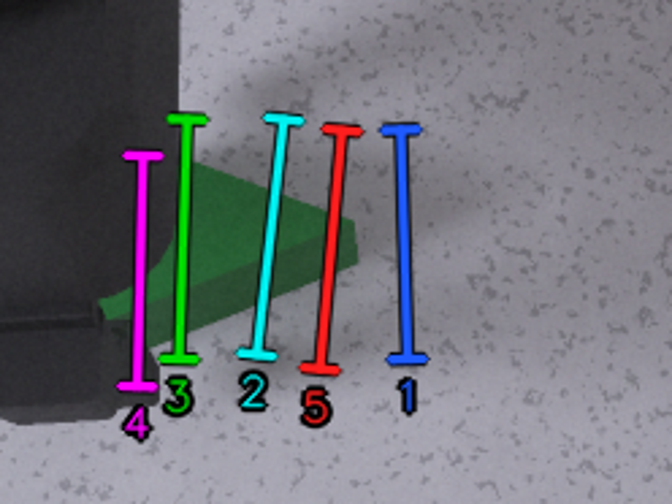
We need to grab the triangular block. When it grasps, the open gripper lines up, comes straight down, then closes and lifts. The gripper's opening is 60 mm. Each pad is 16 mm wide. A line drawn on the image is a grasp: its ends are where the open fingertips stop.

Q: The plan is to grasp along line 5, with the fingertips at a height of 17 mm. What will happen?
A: It's held firmly, and lifts cleanly.
